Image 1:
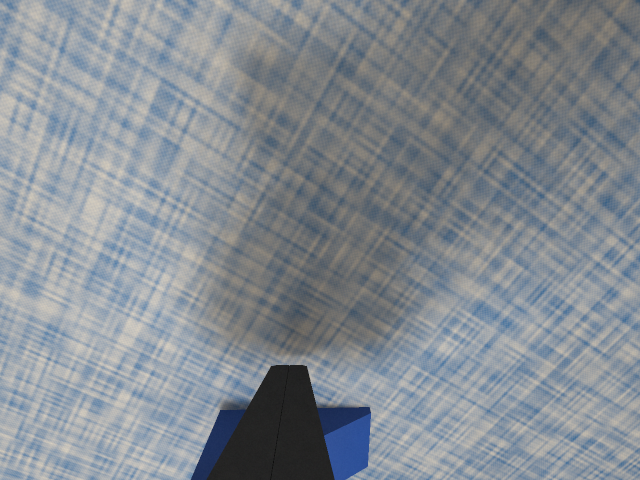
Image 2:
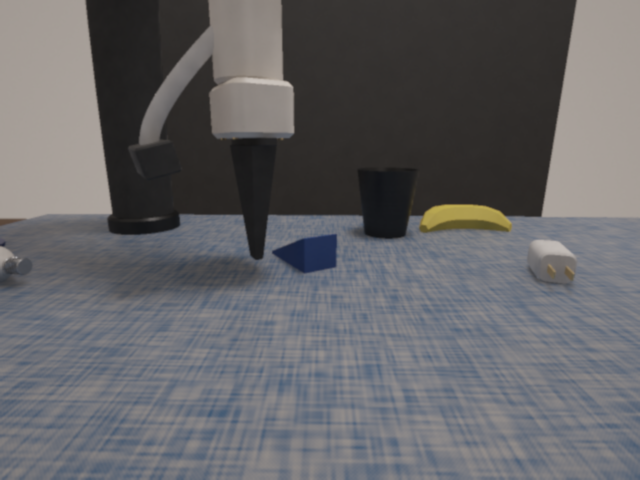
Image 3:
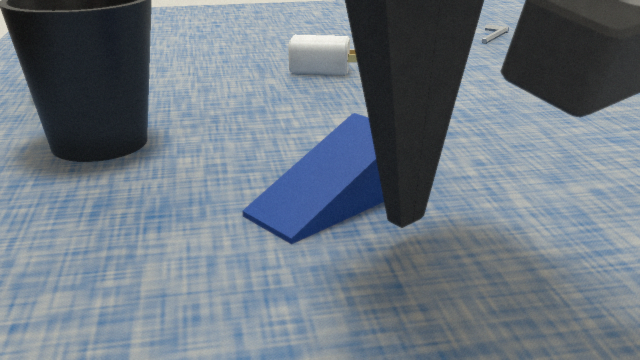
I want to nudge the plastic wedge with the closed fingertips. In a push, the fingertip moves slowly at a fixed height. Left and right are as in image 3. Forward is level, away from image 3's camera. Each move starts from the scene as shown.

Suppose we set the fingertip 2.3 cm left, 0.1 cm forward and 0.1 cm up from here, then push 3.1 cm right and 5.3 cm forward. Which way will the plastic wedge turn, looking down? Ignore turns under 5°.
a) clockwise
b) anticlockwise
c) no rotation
b

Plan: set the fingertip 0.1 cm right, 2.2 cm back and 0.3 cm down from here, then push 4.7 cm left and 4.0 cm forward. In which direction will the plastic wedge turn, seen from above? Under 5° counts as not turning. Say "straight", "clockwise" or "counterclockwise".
clockwise

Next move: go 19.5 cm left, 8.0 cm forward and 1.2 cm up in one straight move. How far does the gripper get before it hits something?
About 3.1 cm

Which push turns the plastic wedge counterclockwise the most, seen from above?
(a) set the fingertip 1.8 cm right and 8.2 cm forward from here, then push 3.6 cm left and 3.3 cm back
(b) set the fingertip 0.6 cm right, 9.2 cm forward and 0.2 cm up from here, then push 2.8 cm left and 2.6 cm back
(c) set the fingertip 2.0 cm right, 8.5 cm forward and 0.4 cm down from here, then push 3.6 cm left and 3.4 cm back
(b)

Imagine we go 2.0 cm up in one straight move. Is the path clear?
Yes.

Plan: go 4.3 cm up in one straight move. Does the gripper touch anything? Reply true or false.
false

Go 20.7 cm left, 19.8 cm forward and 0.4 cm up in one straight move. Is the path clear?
No
